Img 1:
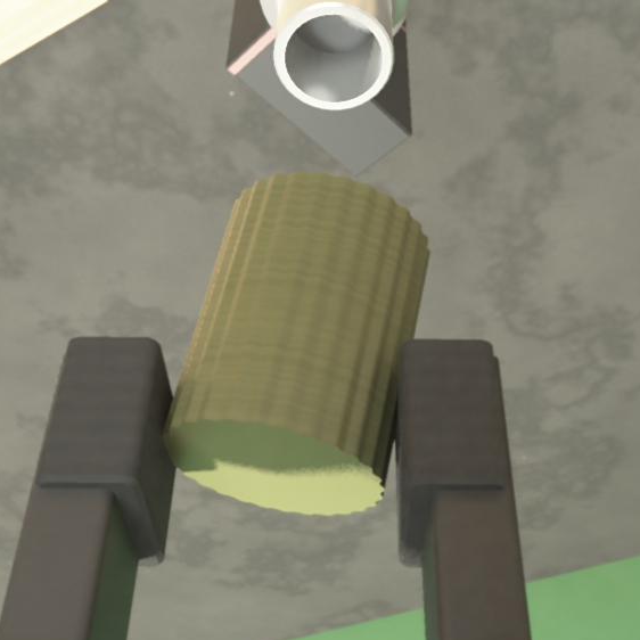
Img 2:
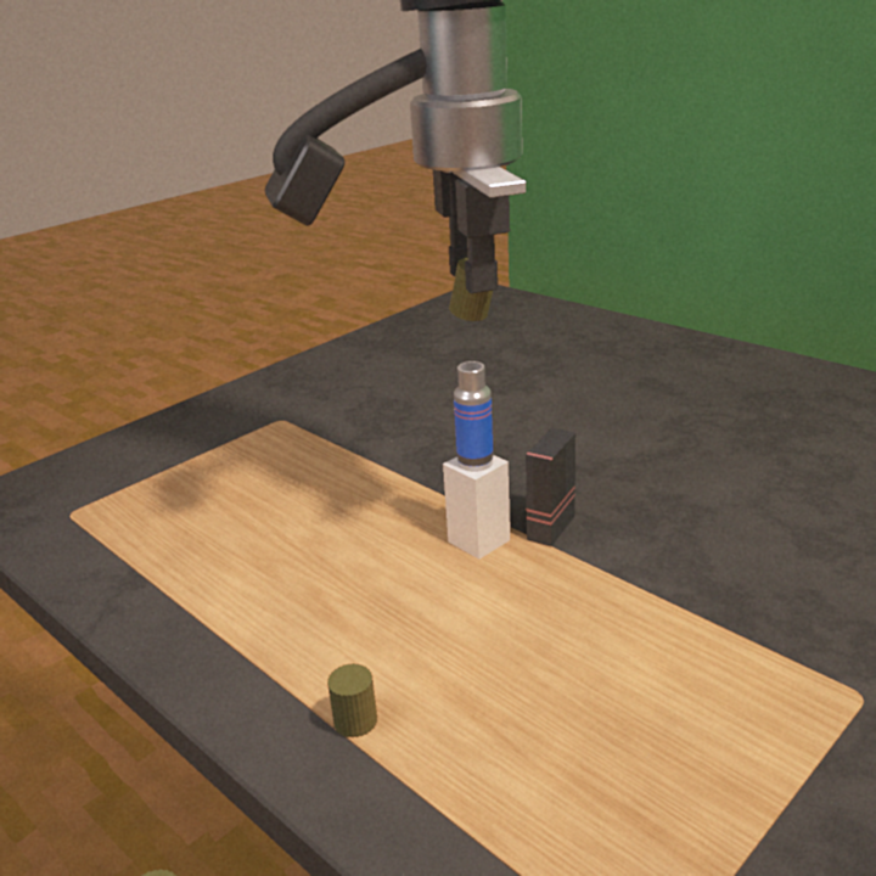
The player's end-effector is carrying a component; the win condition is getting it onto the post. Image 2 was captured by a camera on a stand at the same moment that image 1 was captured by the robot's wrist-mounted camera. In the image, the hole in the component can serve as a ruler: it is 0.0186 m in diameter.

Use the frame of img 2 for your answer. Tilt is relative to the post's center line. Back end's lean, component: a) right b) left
a
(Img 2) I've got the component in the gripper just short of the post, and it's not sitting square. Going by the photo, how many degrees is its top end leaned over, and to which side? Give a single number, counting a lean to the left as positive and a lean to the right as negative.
-13°
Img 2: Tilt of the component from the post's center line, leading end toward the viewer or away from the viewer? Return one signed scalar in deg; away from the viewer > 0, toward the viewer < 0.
8
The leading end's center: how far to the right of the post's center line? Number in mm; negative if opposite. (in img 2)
0
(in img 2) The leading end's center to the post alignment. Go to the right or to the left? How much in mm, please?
0 mm
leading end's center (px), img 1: (330, 240)
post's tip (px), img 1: (333, 60)
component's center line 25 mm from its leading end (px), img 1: (282, 429)
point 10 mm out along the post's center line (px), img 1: (332, 103)
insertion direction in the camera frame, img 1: [0.00, -0.81, 0.59]
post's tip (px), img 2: (471, 366)
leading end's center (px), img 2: (468, 311)
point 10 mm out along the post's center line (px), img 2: (470, 351)
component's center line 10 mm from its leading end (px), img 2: (471, 296)
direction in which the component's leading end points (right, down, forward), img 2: [-0.17, 0.80, 0.58]
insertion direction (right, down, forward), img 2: [0.06, 0.88, 0.47]
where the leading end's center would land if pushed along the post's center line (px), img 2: (470, 366)
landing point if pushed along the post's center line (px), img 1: (334, 60)
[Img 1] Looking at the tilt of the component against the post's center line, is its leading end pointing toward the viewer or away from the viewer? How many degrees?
toward, 11 degrees
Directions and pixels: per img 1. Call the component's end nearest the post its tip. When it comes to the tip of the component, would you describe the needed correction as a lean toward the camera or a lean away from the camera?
Away
